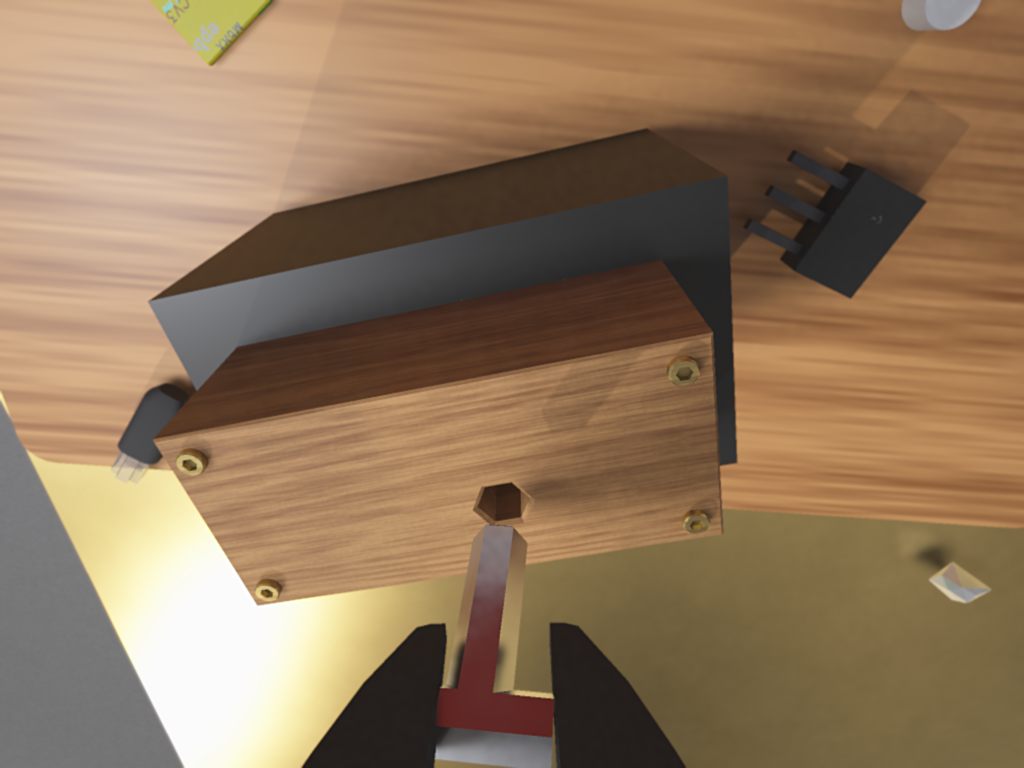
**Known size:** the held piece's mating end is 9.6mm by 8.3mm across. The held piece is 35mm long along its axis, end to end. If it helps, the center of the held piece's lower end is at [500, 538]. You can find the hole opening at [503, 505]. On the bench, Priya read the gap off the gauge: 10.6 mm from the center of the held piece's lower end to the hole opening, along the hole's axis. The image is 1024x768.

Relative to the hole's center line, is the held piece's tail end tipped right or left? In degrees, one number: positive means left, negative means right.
6
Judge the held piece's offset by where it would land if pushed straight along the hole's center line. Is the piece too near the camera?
Yes
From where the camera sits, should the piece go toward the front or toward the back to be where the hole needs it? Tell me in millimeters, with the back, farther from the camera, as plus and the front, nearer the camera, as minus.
+2 mm
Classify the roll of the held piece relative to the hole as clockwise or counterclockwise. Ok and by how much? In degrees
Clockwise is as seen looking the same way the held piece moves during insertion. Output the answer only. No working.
Clockwise, 11°
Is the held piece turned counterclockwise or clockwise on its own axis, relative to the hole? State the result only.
Clockwise
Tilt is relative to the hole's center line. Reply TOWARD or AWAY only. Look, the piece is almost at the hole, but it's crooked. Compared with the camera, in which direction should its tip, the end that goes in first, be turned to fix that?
AWAY
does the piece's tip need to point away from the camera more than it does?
yes
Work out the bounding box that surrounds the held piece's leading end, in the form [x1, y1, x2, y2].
[478, 524, 522, 551]
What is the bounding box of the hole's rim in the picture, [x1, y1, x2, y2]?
[477, 485, 528, 524]
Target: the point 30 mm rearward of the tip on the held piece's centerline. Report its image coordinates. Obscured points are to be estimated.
[475, 719]
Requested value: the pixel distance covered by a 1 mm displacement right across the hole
5.2
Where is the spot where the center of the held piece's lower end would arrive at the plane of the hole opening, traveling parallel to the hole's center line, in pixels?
[501, 498]
